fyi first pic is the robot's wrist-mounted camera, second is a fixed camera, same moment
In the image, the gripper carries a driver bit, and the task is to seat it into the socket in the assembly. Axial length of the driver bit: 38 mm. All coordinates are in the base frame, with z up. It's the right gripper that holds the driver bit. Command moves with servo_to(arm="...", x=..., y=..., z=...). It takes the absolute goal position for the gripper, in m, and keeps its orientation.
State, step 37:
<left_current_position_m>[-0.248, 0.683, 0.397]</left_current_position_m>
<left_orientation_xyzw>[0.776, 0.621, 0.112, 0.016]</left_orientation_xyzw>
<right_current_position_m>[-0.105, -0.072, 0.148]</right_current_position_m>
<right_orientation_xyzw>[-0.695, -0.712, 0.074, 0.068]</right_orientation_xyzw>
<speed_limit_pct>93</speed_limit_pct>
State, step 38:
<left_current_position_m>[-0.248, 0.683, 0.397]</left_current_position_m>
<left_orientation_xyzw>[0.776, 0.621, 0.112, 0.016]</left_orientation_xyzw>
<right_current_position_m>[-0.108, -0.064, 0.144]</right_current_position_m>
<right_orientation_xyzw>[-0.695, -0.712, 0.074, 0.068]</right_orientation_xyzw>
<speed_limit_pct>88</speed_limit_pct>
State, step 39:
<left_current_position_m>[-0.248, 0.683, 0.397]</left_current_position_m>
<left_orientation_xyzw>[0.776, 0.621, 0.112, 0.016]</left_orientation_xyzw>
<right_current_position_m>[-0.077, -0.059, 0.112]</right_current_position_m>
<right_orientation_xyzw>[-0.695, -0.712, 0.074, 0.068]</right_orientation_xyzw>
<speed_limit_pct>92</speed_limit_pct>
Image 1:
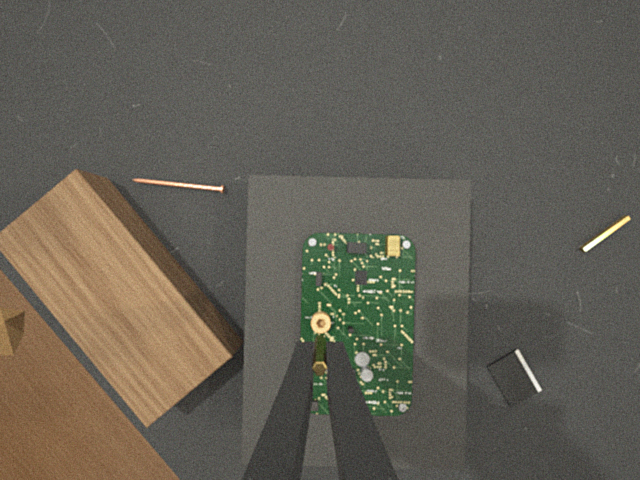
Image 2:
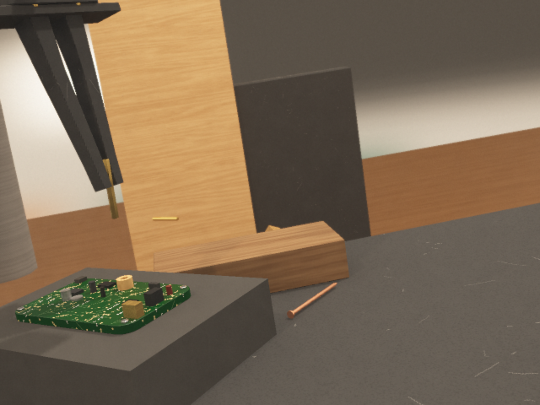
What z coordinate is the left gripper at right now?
0.397
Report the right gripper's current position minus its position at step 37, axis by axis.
[0.028, 0.013, -0.036]
